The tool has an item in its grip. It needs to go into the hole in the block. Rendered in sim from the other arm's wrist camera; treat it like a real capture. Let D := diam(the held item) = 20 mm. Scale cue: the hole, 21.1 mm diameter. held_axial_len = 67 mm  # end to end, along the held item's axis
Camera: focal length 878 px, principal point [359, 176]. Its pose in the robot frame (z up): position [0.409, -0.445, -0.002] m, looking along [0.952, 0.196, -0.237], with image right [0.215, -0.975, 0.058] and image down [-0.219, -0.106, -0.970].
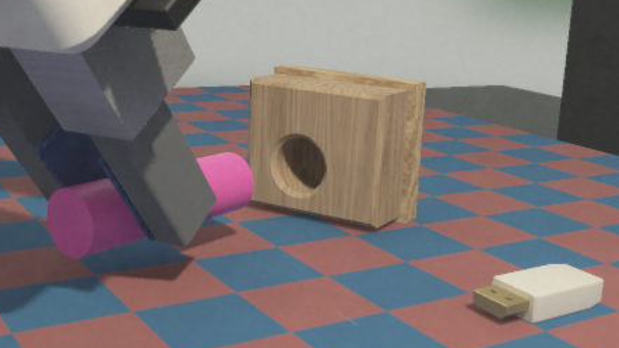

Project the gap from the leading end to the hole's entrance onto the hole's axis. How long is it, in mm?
35.0 mm
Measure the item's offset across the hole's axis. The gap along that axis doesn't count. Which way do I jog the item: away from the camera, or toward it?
toward
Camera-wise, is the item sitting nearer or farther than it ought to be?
farther
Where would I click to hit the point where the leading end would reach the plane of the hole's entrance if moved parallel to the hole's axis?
[285, 163]
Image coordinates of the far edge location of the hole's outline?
[275, 173]
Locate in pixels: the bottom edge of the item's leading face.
[240, 209]
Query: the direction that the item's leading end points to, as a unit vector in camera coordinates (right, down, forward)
[0.55, -0.17, 0.81]
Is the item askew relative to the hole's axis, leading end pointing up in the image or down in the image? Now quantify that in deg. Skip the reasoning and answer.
down, 2 deg
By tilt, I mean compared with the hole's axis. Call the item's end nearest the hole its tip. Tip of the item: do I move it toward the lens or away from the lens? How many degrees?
Away from the lens, 6°
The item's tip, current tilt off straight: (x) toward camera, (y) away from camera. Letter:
x
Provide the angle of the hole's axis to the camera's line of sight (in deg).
33 deg
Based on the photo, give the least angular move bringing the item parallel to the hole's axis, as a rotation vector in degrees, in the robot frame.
[0, 0, 7]
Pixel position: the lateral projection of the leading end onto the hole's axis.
[244, 184]
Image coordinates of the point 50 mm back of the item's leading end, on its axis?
[117, 211]
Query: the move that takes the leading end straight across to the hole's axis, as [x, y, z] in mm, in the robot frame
[-1.3, -5.1, -0.2]
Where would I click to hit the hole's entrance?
[297, 166]
